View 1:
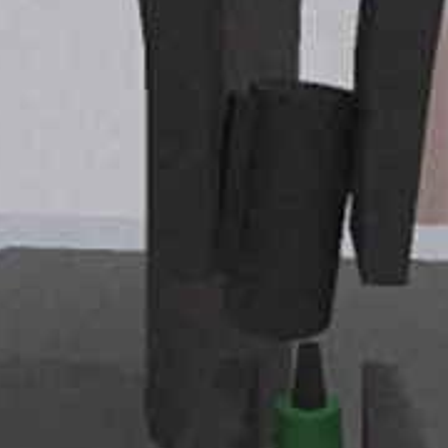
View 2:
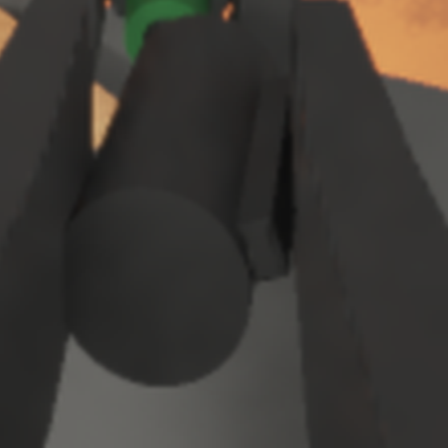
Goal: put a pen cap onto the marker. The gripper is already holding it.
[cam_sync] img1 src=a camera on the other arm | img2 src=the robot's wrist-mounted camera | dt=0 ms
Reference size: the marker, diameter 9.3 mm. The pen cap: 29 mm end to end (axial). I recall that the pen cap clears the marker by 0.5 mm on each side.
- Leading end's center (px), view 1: [276, 314]
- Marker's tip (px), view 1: [308, 345]
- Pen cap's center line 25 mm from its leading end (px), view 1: [302, 118]
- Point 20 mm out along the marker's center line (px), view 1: [309, 189]
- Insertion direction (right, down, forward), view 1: [0.00, 1.00, 0.01]
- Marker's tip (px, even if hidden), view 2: [162, 80]
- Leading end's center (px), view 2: [206, 87]
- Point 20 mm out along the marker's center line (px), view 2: [153, 225]
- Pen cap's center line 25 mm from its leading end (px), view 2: [159, 255]
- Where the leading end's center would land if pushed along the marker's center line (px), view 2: [206, 57]
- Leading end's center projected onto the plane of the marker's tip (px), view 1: [276, 352]
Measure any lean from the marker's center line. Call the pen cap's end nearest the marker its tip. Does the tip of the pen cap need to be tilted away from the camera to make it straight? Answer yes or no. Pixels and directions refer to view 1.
no
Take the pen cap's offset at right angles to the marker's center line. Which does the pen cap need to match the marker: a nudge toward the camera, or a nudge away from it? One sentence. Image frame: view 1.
It needs a nudge away from the camera.
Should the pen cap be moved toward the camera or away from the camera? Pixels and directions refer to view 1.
away from the camera
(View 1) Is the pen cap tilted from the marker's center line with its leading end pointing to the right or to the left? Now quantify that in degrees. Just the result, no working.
Left, 7°
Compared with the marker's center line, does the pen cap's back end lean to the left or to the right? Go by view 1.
Right
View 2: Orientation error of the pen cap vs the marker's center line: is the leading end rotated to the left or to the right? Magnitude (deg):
Right, 8°
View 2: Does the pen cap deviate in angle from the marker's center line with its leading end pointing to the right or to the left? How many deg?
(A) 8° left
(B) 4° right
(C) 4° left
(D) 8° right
D
